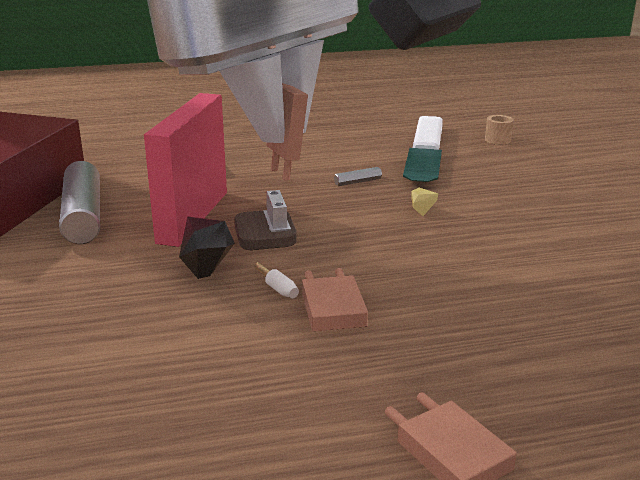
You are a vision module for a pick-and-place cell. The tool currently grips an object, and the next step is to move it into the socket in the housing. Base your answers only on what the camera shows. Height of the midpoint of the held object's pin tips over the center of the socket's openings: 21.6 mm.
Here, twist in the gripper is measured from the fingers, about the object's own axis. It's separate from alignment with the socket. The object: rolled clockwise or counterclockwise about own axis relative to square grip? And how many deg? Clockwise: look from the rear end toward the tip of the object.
clockwise, 28 deg
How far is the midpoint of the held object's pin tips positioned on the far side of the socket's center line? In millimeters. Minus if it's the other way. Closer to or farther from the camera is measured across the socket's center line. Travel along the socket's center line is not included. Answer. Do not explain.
-13
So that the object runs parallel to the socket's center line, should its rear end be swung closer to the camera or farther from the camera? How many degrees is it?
closer, 5 deg
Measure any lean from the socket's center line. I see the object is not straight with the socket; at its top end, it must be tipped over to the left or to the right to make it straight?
It must be tipped to the left.
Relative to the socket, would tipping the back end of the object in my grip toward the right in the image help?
No
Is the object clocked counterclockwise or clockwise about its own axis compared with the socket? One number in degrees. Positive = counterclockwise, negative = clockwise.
14
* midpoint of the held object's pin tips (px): x=280, y=175
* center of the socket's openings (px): x=276, y=198
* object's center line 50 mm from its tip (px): x=289, y=96
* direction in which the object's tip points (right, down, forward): [-0.13, 0.92, 0.36]
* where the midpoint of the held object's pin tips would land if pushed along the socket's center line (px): x=280, y=206
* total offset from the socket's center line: 13 mm
